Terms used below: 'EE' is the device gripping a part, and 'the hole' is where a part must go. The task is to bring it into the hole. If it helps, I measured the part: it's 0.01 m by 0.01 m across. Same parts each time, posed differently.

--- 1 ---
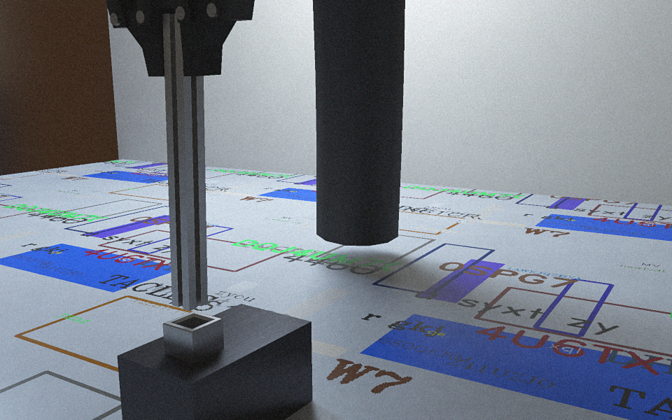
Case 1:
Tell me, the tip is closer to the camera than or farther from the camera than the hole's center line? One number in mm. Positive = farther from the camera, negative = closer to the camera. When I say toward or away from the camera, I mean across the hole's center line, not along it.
-2.2
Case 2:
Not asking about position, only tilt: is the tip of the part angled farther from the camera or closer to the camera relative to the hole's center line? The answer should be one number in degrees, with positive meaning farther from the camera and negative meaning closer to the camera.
3
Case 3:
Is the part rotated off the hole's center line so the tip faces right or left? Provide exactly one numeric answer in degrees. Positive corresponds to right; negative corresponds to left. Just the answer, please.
-2
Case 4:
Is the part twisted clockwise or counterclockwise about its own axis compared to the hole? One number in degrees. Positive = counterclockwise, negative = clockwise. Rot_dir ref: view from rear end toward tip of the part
0
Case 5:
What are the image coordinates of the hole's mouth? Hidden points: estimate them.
(192, 320)
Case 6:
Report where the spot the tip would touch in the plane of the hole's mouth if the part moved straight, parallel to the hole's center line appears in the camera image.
(191, 322)
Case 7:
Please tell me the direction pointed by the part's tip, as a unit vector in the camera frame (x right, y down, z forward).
[-0.03, 0.97, 0.24]

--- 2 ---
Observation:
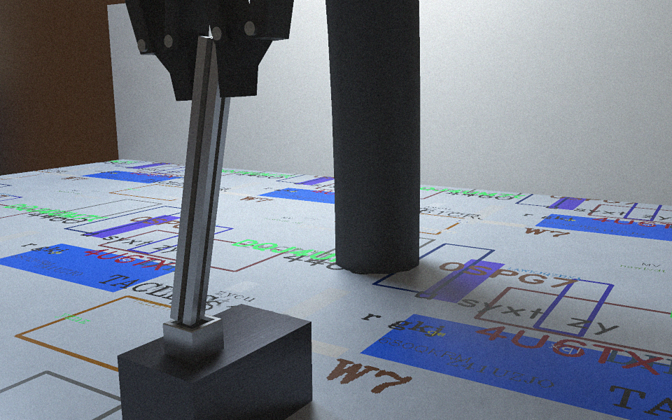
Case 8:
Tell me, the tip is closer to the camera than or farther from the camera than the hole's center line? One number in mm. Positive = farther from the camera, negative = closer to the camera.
1.0
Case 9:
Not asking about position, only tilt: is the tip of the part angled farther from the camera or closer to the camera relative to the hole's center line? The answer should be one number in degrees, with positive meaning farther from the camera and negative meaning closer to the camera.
8
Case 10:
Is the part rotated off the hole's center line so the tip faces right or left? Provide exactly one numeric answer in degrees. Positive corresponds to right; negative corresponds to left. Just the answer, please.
-8
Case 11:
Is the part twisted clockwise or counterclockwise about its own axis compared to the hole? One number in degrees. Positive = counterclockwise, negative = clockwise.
12
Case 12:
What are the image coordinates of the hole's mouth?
(192, 320)
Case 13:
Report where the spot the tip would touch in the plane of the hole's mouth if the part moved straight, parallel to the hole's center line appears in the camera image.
(187, 320)
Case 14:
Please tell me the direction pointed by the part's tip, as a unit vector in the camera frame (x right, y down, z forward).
[-0.17, 0.94, 0.29]

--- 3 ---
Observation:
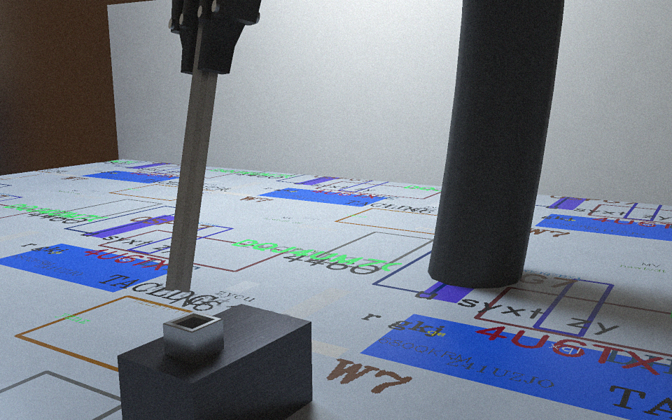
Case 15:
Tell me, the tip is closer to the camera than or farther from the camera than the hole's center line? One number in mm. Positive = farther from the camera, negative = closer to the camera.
9.6
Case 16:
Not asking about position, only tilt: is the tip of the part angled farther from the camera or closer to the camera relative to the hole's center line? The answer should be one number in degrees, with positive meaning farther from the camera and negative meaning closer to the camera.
-6
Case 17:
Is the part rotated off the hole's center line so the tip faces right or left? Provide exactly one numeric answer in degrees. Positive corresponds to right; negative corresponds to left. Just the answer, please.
-10
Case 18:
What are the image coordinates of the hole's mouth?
(192, 320)
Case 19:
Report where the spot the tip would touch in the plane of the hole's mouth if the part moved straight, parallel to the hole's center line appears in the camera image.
(179, 314)
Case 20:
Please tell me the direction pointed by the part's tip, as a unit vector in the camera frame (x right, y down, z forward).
[-0.14, 0.99, 0.05]

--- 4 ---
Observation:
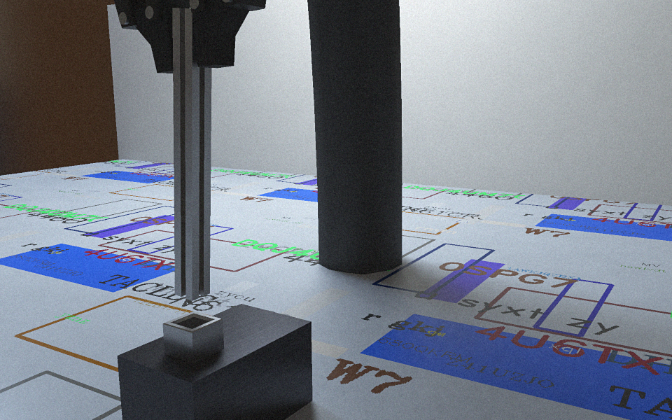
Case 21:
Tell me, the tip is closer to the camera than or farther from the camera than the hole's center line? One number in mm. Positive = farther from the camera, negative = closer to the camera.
3.3
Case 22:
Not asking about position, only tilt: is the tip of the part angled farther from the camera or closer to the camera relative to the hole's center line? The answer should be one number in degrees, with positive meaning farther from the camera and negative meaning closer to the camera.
5
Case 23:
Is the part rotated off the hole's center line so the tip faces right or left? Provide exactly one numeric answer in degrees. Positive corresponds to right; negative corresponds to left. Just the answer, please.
-3
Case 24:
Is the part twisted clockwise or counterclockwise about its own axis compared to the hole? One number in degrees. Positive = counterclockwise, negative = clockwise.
1
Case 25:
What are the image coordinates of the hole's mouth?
(192, 320)
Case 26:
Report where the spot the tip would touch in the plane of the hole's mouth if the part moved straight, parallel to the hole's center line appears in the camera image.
(193, 317)
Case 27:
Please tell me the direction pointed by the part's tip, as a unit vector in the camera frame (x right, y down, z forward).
[-0.06, 0.96, 0.27]

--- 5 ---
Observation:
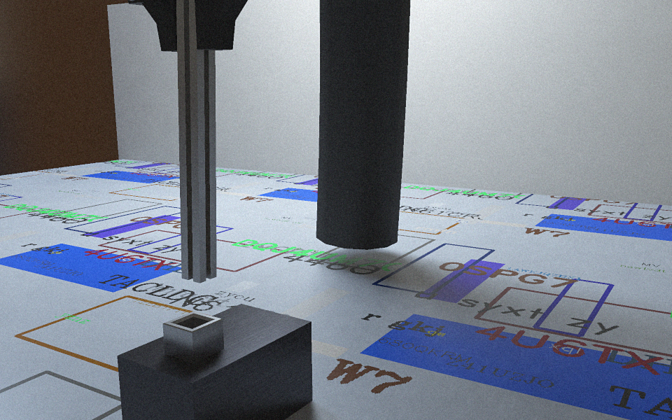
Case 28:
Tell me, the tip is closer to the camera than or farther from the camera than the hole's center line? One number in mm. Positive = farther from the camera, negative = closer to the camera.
3.1
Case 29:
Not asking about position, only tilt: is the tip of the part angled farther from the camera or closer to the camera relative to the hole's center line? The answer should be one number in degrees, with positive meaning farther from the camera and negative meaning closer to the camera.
2
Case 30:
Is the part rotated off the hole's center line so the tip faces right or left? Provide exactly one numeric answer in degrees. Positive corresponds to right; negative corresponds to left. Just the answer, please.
-2
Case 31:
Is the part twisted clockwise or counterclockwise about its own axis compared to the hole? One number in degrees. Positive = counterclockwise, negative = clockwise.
3
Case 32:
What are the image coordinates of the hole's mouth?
(192, 320)
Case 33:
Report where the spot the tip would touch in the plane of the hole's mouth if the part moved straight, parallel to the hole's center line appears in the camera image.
(201, 317)
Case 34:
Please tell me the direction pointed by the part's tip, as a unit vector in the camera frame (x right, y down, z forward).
[-0.04, 0.97, 0.23]

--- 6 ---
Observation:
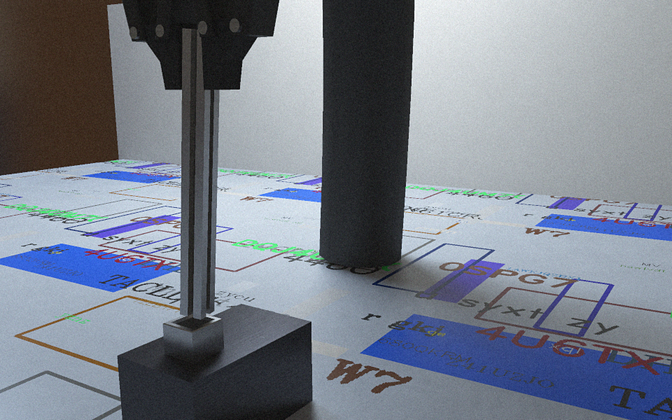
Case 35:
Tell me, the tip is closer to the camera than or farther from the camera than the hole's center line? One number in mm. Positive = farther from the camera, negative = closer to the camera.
0.6
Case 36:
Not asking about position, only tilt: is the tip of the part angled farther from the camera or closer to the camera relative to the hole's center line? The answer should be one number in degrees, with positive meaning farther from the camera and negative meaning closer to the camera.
4
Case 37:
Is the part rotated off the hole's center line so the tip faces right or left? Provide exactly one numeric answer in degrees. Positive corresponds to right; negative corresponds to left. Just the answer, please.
-4
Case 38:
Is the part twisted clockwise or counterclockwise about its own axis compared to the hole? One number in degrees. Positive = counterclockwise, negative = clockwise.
13
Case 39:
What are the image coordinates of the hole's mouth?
(192, 320)
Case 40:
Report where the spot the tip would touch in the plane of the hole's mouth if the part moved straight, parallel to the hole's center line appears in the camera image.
(197, 319)
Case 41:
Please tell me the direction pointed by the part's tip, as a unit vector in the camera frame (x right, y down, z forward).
[-0.07, 0.97, 0.25]

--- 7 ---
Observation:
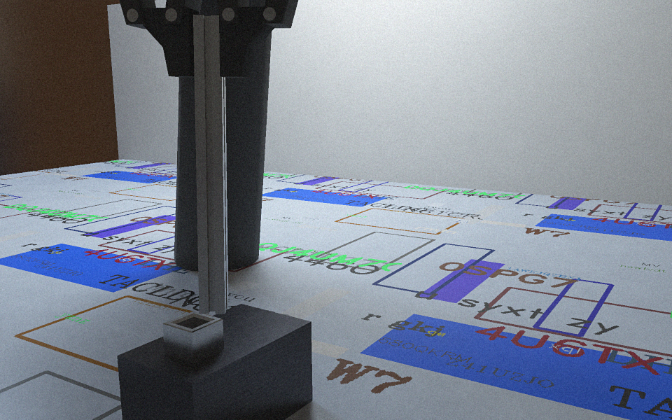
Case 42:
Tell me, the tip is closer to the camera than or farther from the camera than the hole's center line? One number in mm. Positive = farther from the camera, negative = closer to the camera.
-9.3
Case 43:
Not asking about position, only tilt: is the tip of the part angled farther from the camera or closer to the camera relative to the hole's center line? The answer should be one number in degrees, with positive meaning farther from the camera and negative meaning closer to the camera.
-2
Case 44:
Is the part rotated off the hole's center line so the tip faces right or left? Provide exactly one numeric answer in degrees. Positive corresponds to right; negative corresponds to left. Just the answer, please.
-2
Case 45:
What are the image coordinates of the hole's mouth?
(192, 320)
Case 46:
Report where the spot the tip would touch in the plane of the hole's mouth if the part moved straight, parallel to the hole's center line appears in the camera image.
(214, 327)
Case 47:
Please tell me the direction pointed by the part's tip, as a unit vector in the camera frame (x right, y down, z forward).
[-0.02, 0.99, 0.16]

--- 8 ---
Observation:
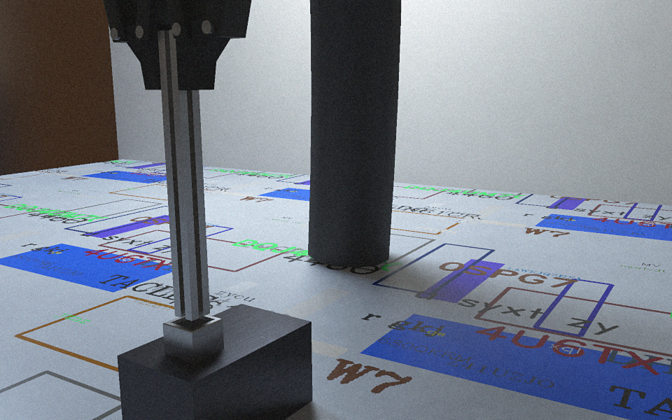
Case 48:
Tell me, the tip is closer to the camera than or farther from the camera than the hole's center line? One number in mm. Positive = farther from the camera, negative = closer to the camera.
0.0
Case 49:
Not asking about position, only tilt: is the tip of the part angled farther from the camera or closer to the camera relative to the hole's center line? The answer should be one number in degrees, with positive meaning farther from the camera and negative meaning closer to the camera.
0
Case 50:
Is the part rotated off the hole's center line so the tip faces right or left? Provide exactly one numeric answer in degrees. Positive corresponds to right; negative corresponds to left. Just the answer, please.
0
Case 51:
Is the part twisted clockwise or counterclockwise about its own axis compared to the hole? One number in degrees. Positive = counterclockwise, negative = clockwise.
0
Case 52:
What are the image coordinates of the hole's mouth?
(192, 320)
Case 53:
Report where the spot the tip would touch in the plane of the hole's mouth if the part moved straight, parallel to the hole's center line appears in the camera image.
(192, 320)
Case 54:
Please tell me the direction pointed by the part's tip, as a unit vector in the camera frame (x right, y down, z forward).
[0.01, 0.98, 0.20]
